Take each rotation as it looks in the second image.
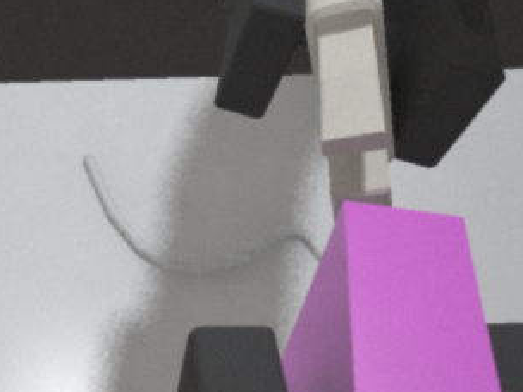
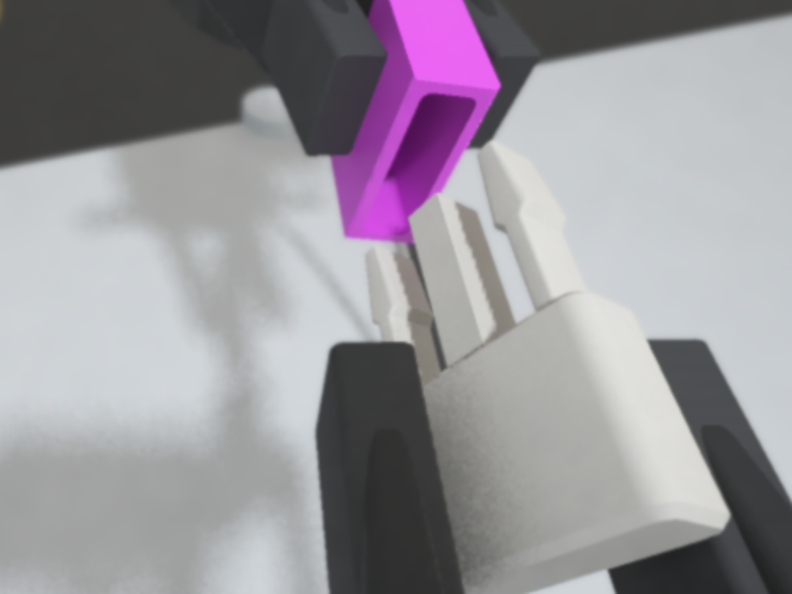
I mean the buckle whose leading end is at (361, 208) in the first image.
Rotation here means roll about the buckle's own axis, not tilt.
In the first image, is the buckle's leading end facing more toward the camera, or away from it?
toward
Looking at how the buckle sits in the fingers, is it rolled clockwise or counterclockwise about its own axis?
clockwise
